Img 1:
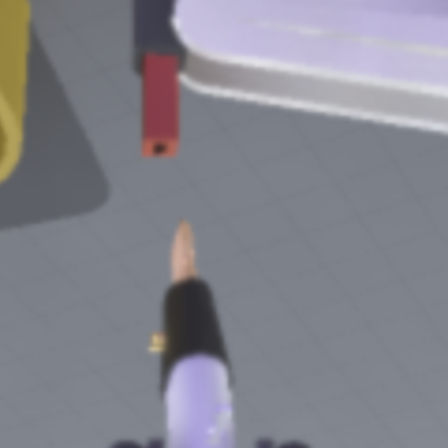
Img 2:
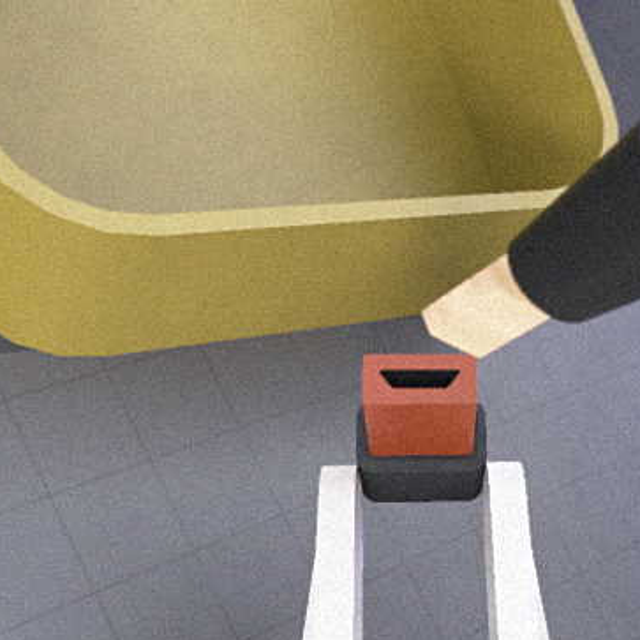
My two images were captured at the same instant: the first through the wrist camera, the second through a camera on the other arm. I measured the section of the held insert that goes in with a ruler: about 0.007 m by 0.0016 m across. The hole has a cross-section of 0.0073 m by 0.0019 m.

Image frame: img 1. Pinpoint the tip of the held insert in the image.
x=181, y=236

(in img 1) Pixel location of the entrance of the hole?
x=160, y=148

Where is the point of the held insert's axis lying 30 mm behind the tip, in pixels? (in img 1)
x=198, y=411

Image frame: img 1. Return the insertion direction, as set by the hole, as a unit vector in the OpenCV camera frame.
[0.01, -0.93, 0.37]

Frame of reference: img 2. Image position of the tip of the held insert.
x=455, y=337

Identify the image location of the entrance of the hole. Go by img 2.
x=419, y=378

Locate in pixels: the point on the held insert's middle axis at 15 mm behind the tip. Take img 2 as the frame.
x=586, y=257

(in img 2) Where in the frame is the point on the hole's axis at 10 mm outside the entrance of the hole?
x=418, y=326

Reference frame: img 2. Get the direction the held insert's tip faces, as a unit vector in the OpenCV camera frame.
[-0.61, 0.27, 0.75]

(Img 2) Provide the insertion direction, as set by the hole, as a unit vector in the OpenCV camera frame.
[-0.04, 0.35, 0.94]

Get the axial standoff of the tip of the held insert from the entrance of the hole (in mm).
13.3 mm

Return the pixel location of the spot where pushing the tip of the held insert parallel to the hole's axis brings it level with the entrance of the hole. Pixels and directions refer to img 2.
x=452, y=406

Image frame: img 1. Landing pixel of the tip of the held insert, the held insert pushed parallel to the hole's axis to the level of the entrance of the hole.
x=180, y=143

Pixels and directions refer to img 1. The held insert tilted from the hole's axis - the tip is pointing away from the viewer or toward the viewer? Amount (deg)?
away, 34.6°

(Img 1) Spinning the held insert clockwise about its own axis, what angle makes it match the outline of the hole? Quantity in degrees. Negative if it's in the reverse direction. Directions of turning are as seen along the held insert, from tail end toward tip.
-9.5

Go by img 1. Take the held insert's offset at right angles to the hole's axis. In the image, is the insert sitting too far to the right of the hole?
Yes

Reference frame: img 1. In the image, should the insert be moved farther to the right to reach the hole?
No

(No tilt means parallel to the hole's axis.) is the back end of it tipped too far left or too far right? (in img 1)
right

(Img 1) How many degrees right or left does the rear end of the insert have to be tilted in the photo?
3.2° left.

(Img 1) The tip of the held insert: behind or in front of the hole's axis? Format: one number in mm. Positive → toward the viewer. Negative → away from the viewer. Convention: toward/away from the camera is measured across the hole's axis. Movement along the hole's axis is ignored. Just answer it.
2.8

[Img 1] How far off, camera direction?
2.8 mm too close to the camera.
